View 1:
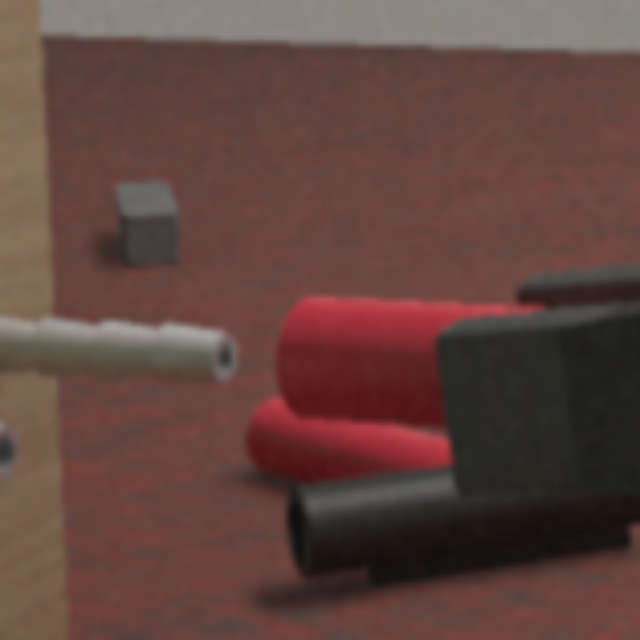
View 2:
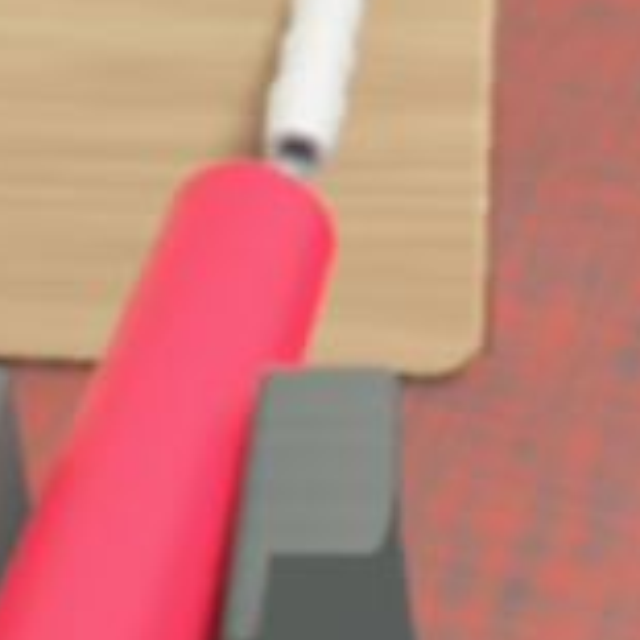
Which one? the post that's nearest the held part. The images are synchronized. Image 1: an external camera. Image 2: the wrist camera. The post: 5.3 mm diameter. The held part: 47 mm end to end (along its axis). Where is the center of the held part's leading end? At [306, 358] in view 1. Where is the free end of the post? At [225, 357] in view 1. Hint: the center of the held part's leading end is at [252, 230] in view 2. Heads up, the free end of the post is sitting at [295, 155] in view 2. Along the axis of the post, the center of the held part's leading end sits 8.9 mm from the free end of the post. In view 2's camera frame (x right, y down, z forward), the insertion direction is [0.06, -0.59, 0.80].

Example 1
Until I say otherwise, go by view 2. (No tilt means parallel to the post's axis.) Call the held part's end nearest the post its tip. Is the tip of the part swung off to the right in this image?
Yes.
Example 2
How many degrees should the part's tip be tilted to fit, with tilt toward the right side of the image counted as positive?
-4°
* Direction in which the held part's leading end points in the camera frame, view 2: [0.14, -0.58, 0.80]
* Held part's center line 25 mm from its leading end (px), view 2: [138, 541]
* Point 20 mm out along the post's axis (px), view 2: [251, 364]
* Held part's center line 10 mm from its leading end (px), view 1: [406, 364]
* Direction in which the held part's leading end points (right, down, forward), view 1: [-0.88, 0.05, 0.46]
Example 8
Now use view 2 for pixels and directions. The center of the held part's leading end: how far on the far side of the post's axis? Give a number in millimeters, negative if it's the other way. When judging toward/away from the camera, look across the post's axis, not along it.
0
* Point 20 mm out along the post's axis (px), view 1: [430, 368]
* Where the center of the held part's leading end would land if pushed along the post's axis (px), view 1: [216, 353]
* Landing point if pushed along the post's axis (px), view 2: [271, 146]
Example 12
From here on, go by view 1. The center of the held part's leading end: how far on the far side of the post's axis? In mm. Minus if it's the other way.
-2
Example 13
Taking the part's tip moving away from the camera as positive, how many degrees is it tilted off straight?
4°
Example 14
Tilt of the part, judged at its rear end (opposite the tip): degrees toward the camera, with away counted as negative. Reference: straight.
4°
